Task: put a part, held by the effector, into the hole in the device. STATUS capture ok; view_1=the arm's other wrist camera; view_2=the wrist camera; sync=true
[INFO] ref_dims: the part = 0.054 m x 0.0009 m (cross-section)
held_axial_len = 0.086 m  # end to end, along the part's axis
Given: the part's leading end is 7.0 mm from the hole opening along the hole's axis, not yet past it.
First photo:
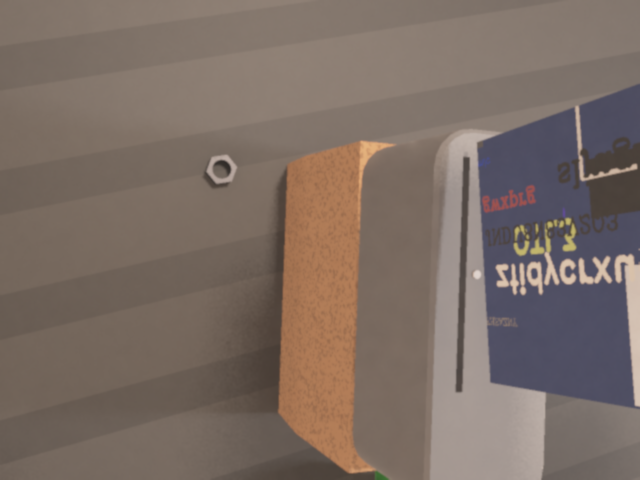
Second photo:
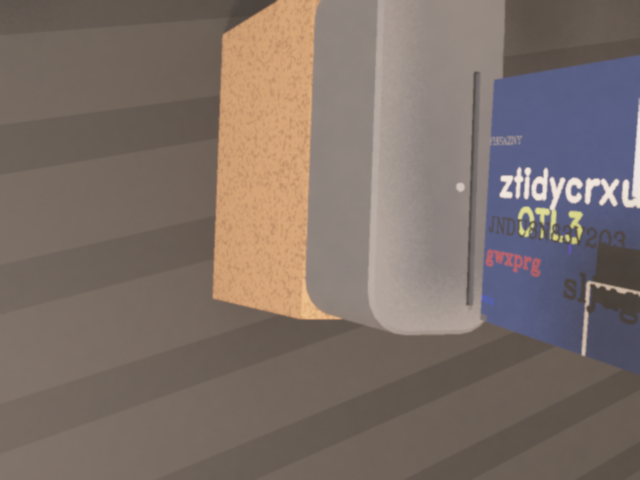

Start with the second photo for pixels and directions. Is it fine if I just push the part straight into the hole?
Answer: No. Tilt the part's rear end 5 deg up in the image, pivoting on its tip. Twist it 2 deg clockwise, as seen from its rear end. Shift the part 3 mm up in the image and 1 mm away from the camera. Then slide it straight in.
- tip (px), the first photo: (484, 260)
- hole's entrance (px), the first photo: (462, 274)
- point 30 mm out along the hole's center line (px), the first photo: (552, 283)
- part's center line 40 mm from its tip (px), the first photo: (623, 248)
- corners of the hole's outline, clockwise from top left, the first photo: (463, 158), (470, 158), (462, 390), (455, 390)
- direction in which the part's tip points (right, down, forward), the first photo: [-0.37, 0.09, 0.92]
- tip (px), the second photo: (488, 201)
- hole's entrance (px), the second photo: (473, 188)
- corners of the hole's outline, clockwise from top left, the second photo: (473, 73), (480, 74), (473, 303), (466, 303)
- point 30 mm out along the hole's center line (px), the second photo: (564, 179)
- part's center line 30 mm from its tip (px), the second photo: (587, 210)
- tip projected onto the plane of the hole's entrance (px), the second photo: (469, 202)
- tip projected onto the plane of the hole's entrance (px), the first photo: (466, 259)
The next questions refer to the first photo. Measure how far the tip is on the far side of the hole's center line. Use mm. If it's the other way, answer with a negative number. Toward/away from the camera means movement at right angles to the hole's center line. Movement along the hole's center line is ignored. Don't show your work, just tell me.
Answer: 1
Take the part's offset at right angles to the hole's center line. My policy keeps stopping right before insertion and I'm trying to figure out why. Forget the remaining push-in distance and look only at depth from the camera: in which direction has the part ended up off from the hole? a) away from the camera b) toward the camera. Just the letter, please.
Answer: a
